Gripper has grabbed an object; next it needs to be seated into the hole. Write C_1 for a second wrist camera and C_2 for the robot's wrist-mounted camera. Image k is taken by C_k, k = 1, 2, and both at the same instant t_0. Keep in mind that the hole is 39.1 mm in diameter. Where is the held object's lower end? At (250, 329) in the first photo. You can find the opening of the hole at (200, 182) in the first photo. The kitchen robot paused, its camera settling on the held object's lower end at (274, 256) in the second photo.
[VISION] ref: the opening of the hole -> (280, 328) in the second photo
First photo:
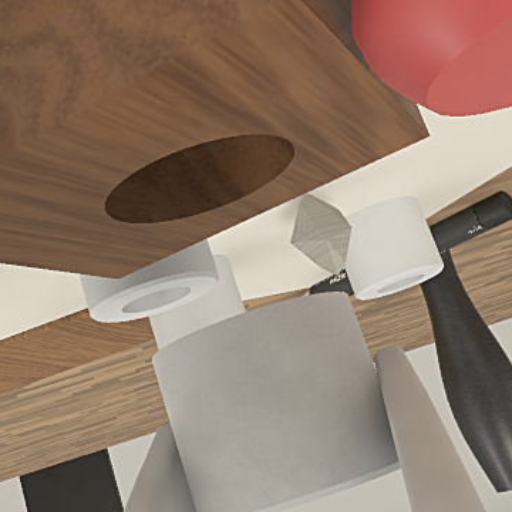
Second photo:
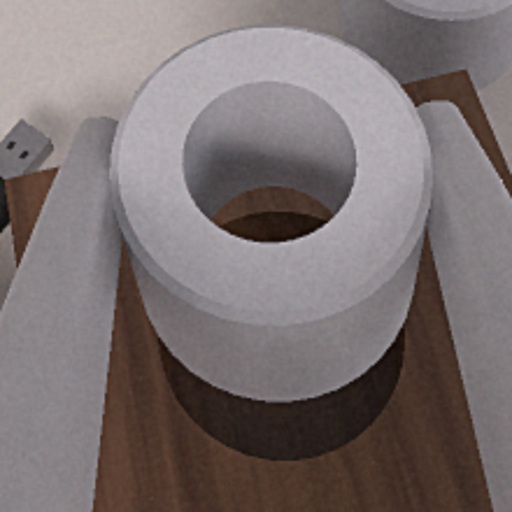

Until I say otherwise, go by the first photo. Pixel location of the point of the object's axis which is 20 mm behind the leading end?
(285, 434)

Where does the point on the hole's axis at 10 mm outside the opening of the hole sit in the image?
(216, 228)

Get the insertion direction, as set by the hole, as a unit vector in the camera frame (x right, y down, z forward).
[-0.30, -0.91, 0.28]

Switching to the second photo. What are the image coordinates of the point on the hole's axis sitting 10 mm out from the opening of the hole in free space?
(278, 307)

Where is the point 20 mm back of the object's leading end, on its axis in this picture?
(271, 197)

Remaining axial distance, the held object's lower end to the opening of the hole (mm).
31 mm

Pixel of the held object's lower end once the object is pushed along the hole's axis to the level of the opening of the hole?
(278, 327)

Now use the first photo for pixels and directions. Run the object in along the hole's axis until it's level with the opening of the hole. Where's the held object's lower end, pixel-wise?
(201, 182)

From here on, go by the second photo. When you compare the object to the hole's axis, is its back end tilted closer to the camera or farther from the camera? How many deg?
0 degrees

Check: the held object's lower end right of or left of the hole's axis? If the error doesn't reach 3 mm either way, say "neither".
neither

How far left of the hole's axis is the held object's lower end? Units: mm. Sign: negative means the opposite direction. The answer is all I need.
0

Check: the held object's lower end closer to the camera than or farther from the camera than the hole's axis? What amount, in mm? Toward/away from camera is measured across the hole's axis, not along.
0 mm
